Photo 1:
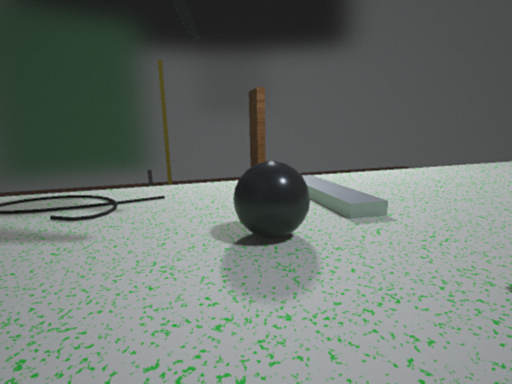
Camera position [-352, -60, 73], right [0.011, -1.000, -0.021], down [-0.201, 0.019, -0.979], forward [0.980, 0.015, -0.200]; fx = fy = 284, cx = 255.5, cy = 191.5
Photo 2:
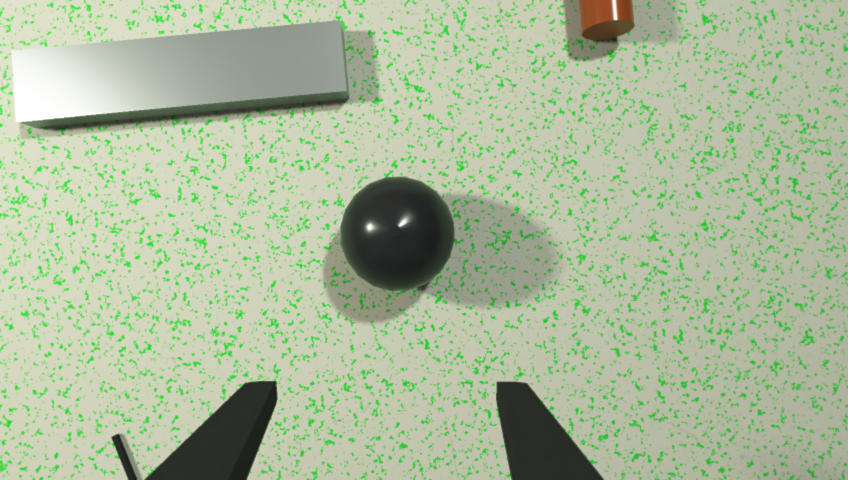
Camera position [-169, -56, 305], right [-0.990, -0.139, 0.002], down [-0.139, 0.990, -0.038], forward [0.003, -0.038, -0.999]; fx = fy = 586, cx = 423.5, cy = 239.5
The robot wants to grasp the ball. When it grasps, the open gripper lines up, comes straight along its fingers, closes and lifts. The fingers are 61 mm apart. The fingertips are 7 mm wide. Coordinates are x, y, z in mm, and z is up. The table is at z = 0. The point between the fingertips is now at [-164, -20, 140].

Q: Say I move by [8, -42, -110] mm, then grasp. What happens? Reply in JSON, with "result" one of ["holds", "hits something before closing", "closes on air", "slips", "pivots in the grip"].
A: {"result": "holds"}

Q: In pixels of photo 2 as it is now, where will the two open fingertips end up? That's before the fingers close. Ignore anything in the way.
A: [331, 247] and [462, 247]
